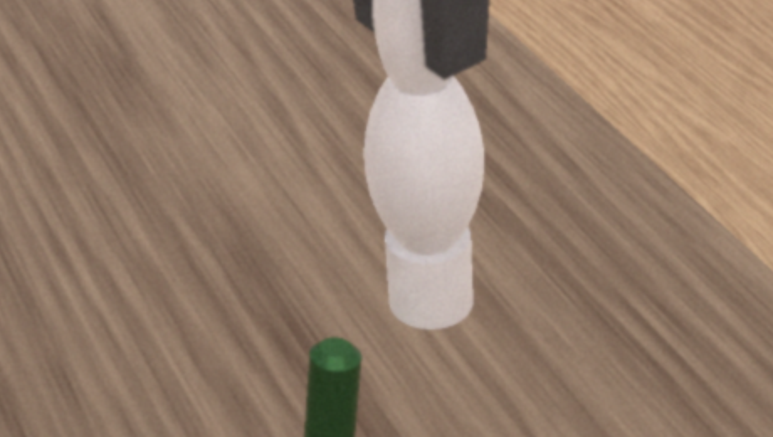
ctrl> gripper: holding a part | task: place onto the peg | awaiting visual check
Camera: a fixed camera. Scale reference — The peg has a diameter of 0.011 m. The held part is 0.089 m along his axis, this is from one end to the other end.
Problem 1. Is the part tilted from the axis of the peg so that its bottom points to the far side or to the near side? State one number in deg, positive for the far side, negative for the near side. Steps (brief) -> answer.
Bottom at (431, 302)
50 mm back along its center line: (421, 114)
If it were straight, that would be at (451, 98)
The difference has a component of 14.7 px to the near side
At about 2.39 px/mm, that's 14.7 / 2.39 = 6.2 mm
Its top leans asin(6.2 / 50) = 7° that way, so its bottom points to the far side
Answer: 7
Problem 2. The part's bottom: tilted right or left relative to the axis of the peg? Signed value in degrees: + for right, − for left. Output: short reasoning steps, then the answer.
Bottom at (431, 302)
50 mm back along its center line: (421, 114)
If it were straight, that would be at (451, 98)
The difference has a component of 28.9 px left
At about 5.01 px/mm, that's 28.9 / 5.01 = 5.8 mm
Its top leans asin(5.8 / 50) = 7° that way, so its bottom points right
Answer: 7
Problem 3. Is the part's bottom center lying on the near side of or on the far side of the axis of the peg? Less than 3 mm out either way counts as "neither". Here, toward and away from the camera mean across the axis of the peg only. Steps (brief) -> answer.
Bottom at (431, 302), peg at (336, 347)
Gap along the axis ≈ 1.6 mm
Pushed straight on, it lands at (430, 308)
Its miss has a component of 49.0 px to the far side
Scale that way ≈ 2.76 px/mm
Offset = 49.0 / 2.76 = 17.8 mm
Answer: far side
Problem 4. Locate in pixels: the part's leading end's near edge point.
(429, 330)
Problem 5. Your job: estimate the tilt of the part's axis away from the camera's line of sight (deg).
48°
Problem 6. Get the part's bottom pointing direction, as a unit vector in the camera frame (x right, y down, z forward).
[0.12, 0.83, 0.54]
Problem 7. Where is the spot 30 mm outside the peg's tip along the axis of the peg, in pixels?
(345, 225)
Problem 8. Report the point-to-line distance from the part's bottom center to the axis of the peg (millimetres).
26.0 mm
